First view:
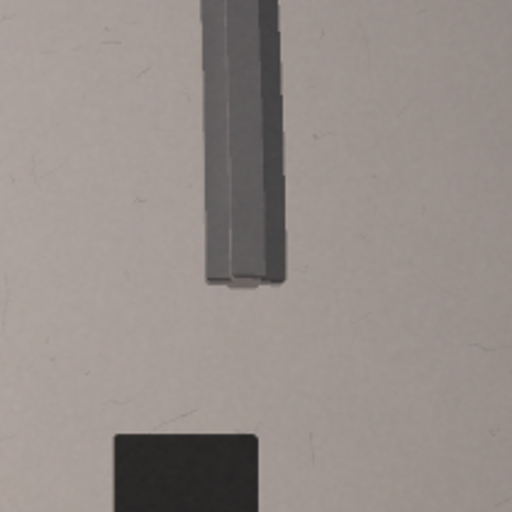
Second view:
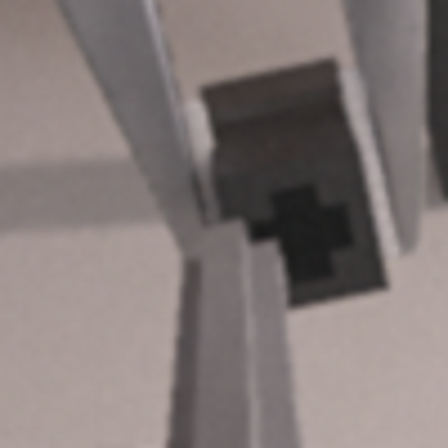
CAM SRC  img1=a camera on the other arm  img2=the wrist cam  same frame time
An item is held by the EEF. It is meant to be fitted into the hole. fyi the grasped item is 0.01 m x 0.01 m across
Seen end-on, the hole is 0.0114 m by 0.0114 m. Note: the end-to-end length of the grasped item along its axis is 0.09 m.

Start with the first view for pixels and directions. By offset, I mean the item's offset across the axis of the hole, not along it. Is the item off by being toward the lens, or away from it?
Toward the lens, 2.0 mm.

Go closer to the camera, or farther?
Farther.
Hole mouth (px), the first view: (184, 433)
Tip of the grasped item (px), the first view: (245, 283)
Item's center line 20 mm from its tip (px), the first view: (242, 131)
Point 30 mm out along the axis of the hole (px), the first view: (181, 201)
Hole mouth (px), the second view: (302, 234)
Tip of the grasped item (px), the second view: (233, 268)
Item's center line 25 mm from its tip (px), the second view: (234, 332)
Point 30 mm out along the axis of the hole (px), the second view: (315, 300)
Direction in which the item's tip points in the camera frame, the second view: [0.07, -0.33, 0.94]
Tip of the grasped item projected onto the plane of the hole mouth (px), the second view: (231, 229)
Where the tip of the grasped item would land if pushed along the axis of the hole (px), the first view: (246, 434)
